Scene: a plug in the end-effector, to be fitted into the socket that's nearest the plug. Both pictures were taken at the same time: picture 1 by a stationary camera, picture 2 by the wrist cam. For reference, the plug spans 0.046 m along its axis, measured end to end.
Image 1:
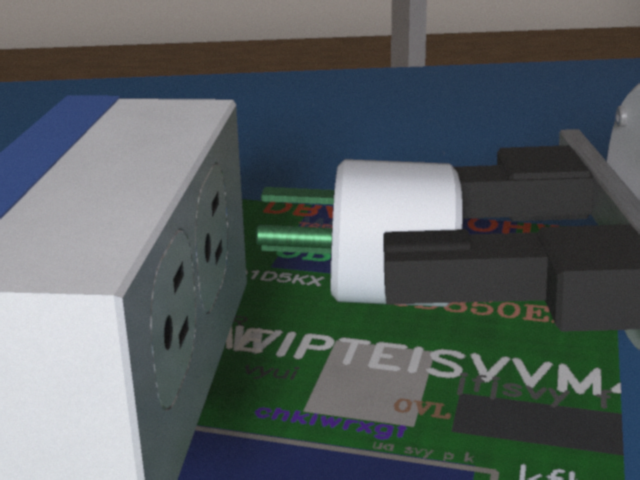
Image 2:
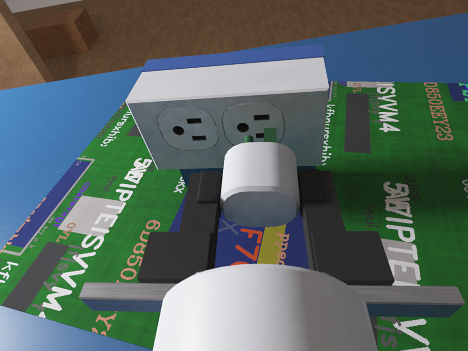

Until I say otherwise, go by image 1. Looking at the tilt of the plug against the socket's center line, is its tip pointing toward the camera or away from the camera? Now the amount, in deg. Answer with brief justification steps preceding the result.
If it were straight, the plug would be seen about 81° from end-on
It's seen about 84° from end-on
Its tail end leans 84 - 81 = 3° away from the camera, so its tip points toward the camera
=> 3° toward

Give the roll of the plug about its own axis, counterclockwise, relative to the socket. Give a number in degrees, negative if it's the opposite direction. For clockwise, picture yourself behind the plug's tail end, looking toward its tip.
-4

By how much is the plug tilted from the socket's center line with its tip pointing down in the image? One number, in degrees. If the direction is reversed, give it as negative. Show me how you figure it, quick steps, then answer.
Tip at [259, 226]
20 mm back along its center line: [343, 229]
If it were straight, that would be at [343, 227]
The difference has a component of 2.0 px down in the image
At about 4.22 px/mm, that's 2.0 / 4.22 = 0.5 mm
Its tail end leans asin(0.5 / 20) = 1° that way, so its tip points up in the image
=> -1

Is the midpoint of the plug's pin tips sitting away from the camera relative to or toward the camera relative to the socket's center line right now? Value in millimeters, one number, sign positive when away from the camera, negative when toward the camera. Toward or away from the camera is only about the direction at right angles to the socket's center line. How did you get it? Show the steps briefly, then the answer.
Image 1: tip at [259, 226], socket at [212, 237]
Image 2: tip at [260, 137], socket at [253, 127]
Let g be the gap along the axis, d the offset away from image 1's camera, and s the offset downward in image 1
s ≈ -2.9 mm
In image 1 it looks 11.0 mm out along the axis: 0.98 g + 0.21 d = 11.0
In image 2 it looks 4.2 mm across the axis (right is positive): 0.96 d - 0.26 s = 4.2
Solving: g = 10.5 mm, d = 3.6 mm
=> 3.6

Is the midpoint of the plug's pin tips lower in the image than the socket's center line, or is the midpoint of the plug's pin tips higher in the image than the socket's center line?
higher
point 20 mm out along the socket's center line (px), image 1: [297, 239]
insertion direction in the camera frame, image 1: [-1.00, -0.02, 0.09]
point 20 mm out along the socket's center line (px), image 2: [251, 151]
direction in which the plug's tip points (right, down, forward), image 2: [0.06, -0.77, 0.64]
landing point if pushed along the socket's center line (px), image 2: [261, 125]
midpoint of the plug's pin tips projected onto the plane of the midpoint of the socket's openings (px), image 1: [216, 225]

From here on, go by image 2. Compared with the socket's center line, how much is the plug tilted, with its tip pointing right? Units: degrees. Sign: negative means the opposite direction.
-2
